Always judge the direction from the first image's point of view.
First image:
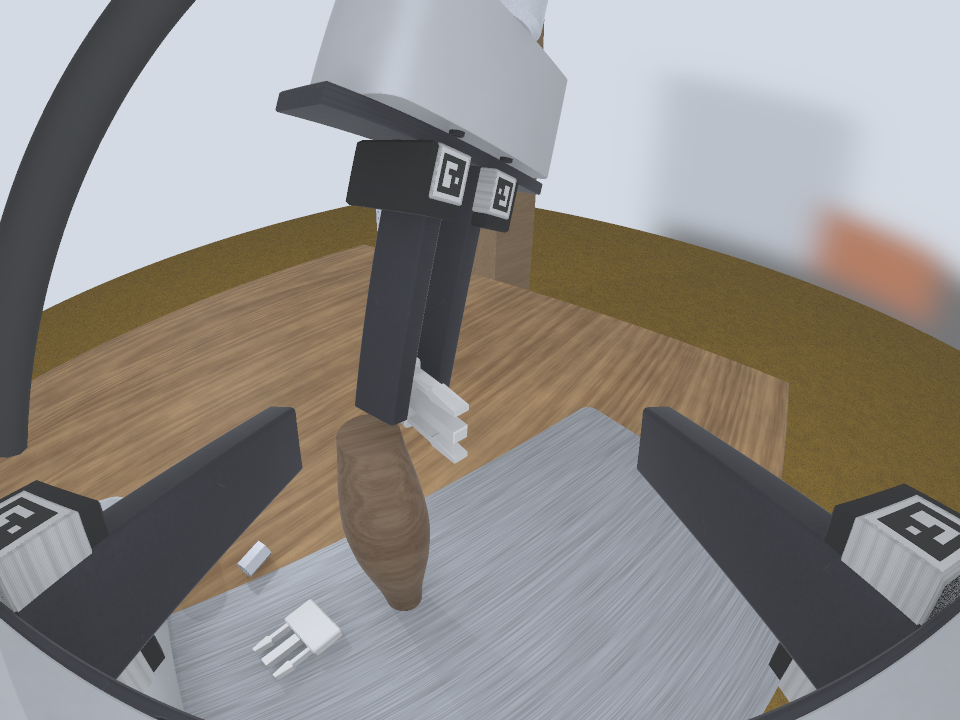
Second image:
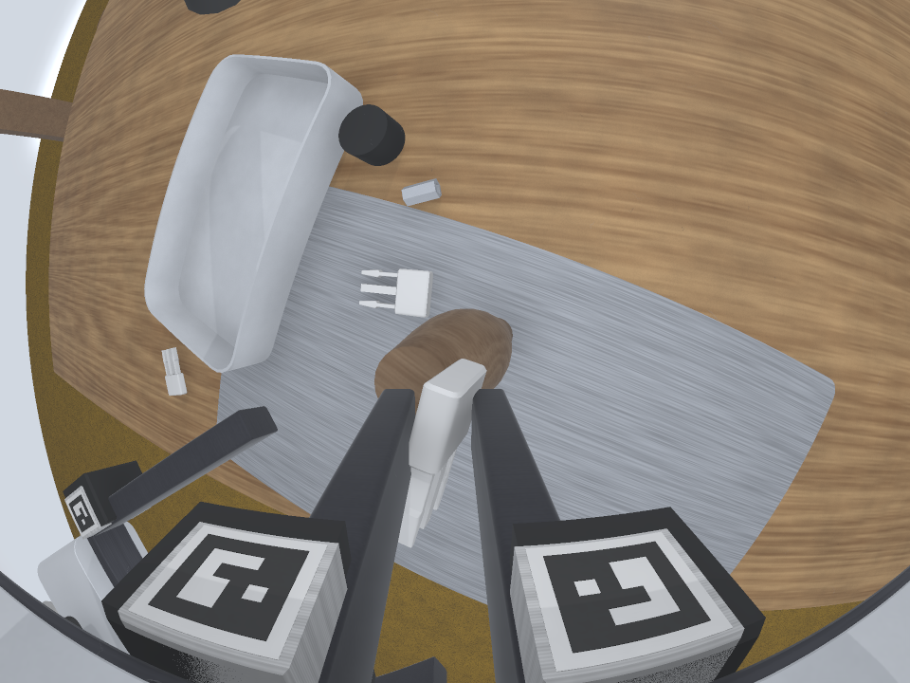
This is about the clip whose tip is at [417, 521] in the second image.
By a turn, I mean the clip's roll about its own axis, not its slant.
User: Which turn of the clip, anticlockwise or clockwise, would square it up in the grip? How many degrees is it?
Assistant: clockwise, 18°
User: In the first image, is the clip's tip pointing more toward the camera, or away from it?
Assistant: toward
